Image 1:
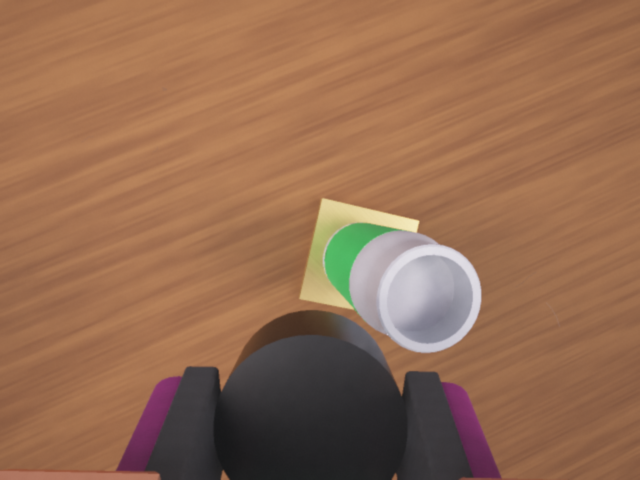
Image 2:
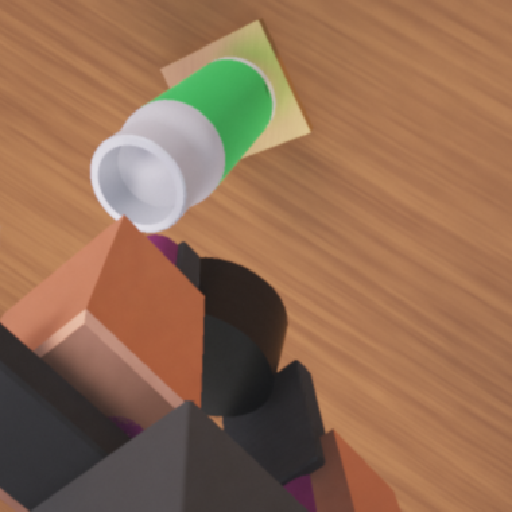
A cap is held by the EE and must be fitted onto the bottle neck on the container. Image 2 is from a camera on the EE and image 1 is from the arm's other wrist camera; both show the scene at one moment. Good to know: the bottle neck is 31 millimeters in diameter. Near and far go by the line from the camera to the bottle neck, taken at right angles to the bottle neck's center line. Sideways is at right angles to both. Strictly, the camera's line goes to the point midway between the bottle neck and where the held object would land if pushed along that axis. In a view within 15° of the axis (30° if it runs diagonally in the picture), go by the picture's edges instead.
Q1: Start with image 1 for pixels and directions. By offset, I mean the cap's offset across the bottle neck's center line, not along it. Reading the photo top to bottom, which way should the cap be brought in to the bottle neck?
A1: Toward the top
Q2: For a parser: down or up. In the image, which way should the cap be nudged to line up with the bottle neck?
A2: up
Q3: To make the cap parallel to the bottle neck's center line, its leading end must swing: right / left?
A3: Left
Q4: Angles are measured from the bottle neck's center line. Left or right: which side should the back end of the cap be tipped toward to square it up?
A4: Right
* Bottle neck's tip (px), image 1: (430, 299)
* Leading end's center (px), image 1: (311, 386)
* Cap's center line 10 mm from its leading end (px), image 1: (311, 408)
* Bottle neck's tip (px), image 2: (136, 186)
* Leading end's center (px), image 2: (219, 310)
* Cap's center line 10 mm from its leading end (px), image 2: (208, 340)
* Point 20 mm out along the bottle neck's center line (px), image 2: (99, 218)
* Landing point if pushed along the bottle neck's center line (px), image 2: (247, 263)
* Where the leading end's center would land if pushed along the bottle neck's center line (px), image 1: (301, 351)
